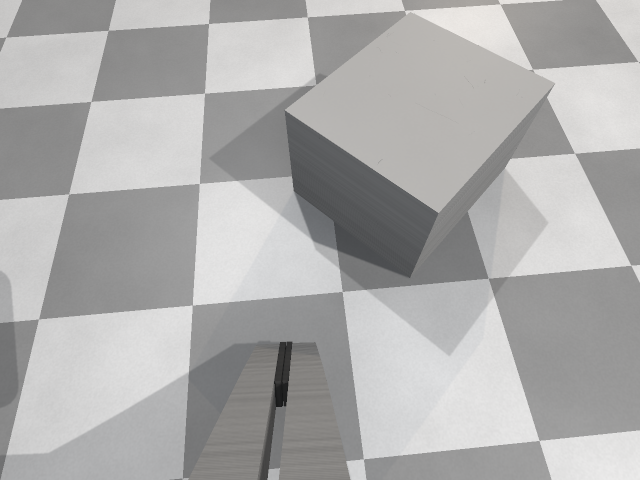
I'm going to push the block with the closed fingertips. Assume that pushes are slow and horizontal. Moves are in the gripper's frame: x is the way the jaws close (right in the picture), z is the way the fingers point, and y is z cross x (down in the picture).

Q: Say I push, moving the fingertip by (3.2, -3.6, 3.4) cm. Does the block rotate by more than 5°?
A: No
